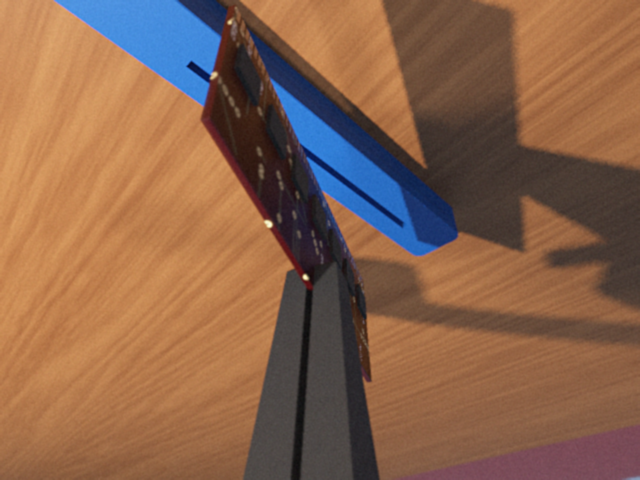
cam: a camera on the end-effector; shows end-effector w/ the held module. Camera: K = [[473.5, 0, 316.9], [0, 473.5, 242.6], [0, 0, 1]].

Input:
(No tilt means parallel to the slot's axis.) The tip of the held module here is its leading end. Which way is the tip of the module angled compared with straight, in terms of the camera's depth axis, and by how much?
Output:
Away from the camera, 3°
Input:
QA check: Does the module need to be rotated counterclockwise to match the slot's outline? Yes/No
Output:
Yes
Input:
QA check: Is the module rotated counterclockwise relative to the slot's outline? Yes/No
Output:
No
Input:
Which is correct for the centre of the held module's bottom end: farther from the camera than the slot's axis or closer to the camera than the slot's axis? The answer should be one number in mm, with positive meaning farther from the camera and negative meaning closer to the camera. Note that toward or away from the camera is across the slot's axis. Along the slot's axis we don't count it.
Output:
-16.7
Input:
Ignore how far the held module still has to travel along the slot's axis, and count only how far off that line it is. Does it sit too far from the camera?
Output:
No.
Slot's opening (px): x=316, y=159
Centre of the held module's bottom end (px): x=314, y=180
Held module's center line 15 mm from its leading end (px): x=314, y=220
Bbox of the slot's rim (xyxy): [190, 64, 406, 226]
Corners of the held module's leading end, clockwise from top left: x=234, y=18, x=241, y=16, x=361, y=275, x=356, y=276
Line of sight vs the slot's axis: 43°
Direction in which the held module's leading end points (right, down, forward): [-0.01, -0.77, 0.64]
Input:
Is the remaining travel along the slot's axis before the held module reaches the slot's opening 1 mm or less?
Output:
No
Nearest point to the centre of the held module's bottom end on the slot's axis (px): x=316, y=219
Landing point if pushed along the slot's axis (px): x=314, y=119
